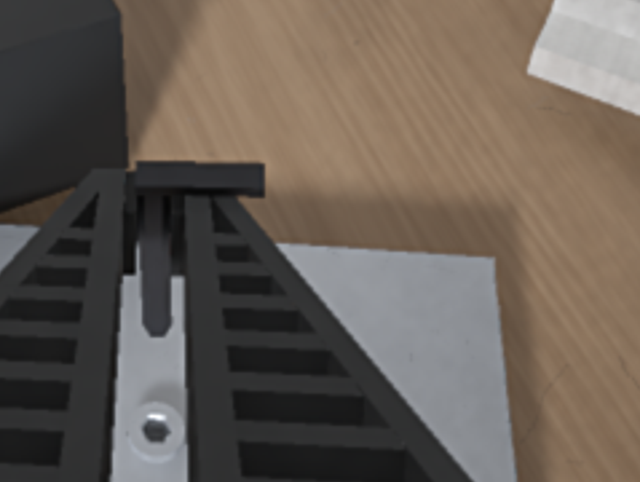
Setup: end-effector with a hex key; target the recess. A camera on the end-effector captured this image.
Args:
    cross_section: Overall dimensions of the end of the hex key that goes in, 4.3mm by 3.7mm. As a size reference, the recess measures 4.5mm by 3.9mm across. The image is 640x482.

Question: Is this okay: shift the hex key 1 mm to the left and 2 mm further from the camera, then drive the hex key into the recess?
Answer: No. That move goes the wrong way. Turn the hex key 3° clockwise, as seen from its back end. Move the hex key 1 mm to the left and 2 mm nearer to the camera. Then guide it straight in.
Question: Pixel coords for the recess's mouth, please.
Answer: [156, 429]
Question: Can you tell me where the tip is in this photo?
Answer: [157, 326]
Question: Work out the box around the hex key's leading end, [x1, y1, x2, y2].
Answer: [143, 314, 171, 338]
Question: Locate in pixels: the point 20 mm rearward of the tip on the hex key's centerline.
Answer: [155, 255]
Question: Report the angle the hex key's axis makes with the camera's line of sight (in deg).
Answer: 27°
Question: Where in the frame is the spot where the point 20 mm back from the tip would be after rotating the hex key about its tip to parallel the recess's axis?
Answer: [155, 255]
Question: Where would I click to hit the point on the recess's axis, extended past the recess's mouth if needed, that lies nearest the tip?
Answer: [152, 340]
